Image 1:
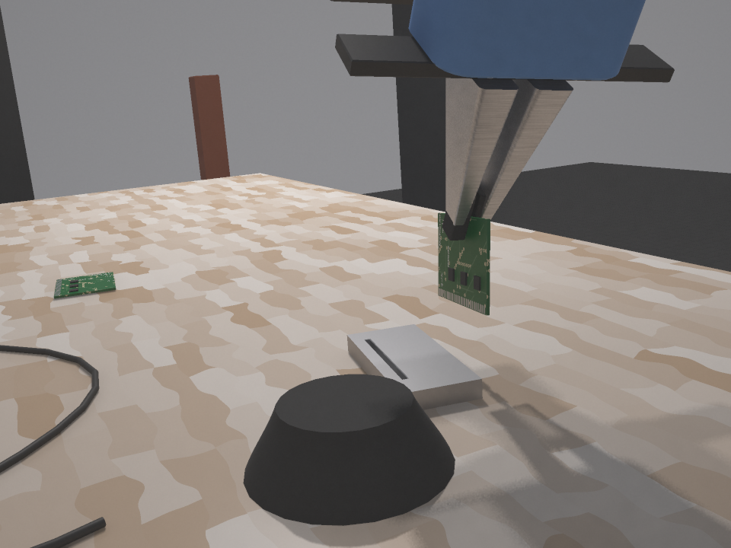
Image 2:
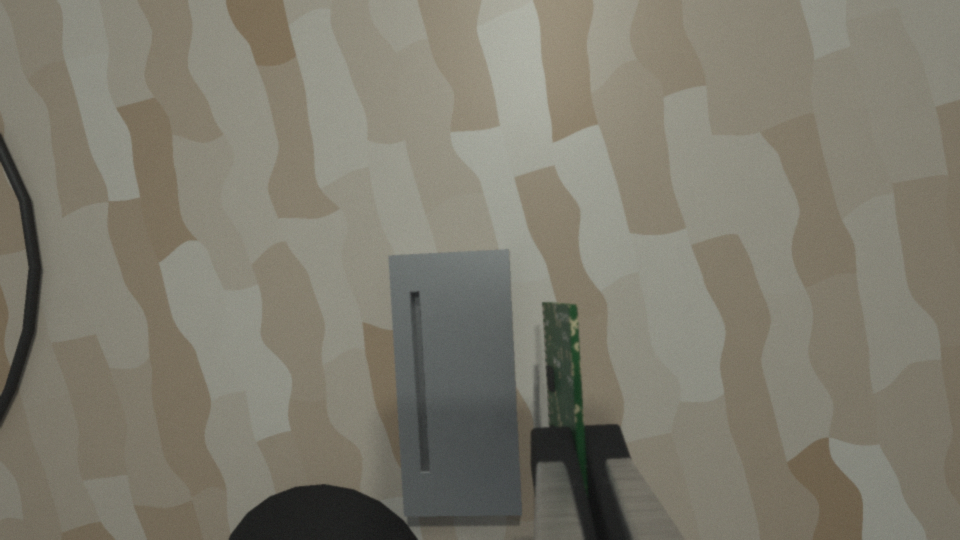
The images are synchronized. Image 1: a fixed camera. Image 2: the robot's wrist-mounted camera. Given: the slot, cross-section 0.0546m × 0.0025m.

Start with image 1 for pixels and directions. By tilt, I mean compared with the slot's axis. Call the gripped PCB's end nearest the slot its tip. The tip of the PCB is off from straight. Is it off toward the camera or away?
toward

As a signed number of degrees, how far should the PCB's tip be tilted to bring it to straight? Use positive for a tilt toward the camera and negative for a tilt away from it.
-6.5°

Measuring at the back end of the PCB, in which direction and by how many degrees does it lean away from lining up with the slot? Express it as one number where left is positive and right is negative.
-2.4°

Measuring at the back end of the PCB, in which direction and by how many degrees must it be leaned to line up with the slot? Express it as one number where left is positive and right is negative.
+2.4°

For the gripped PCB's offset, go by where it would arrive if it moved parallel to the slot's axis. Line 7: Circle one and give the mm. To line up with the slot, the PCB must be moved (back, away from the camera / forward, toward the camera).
Forward, toward the camera, 11 mm

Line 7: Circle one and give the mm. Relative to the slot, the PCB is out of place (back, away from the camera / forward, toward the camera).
Back, away from the camera, 11 mm
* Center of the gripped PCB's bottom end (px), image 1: [462, 304]
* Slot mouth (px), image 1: [384, 357]
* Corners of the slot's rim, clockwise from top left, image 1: [365, 339], [369, 339], [408, 378], [402, 379]
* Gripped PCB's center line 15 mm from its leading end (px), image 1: [462, 272]
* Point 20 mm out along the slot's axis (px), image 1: [382, 315]
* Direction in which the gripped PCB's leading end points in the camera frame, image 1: [0.02, 0.99, 0.14]
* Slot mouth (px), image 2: [419, 382]
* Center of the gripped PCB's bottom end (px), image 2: [550, 406]
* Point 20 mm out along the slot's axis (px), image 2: [405, 402]
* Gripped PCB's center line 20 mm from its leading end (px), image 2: [563, 425]
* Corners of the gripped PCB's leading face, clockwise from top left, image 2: [542, 304], [548, 304], [559, 509], [553, 510]
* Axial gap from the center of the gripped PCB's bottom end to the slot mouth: 20 mm
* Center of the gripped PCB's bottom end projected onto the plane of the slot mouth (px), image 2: [546, 385]
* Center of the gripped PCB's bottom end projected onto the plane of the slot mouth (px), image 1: [463, 345]
